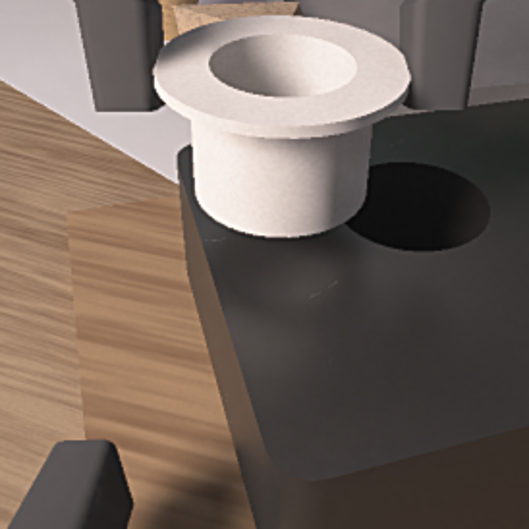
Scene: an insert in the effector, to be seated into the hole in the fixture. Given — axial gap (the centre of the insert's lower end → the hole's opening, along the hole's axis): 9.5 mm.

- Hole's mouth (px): (412, 203)
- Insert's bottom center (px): (281, 185)
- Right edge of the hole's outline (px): (490, 207)
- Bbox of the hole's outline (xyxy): [334, 162, 490, 251]
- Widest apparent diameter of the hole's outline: 157 px
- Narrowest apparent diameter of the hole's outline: 88 px
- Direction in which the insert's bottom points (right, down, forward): [-0.05, 0.81, 0.58]
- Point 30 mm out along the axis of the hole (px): (429, 62)
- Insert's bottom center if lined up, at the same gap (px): (417, 162)
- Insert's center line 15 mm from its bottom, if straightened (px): (281, 111)
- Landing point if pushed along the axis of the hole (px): (281, 227)
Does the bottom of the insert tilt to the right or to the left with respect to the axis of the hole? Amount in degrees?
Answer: 1° left
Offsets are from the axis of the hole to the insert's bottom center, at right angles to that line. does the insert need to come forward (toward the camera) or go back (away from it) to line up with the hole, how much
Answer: back, 11 mm
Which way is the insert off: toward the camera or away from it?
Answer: Toward the camera, 11 mm.
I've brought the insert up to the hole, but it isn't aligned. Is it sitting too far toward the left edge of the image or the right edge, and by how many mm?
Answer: The left edge, 25 mm
